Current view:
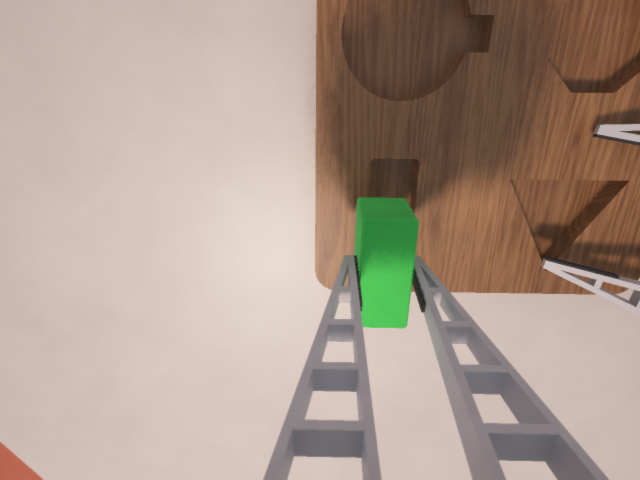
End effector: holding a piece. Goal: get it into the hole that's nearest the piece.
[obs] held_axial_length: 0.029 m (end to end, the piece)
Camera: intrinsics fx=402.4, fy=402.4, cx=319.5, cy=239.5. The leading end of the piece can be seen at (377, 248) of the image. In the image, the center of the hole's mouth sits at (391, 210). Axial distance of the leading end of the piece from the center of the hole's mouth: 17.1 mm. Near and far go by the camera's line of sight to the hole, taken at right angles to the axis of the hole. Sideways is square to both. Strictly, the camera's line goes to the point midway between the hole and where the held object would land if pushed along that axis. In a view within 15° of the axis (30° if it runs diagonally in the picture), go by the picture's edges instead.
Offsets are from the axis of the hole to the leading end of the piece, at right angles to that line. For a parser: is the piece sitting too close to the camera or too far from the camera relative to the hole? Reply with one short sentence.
It is too far from the camera.

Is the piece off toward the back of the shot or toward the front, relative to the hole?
Toward the back

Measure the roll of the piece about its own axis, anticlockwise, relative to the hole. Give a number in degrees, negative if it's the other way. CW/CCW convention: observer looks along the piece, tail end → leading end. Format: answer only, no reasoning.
-0.1

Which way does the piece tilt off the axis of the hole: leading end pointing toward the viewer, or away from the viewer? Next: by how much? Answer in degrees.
0.0°
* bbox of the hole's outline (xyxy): [365, 158, 420, 257]
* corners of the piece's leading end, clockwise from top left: (358, 198), (404, 199), (394, 293), (353, 292)
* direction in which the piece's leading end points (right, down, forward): [0.01, -0.39, 0.92]
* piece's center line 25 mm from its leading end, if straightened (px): (384, 273)
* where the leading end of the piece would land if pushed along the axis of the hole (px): (373, 234)
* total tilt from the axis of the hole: 0.0°
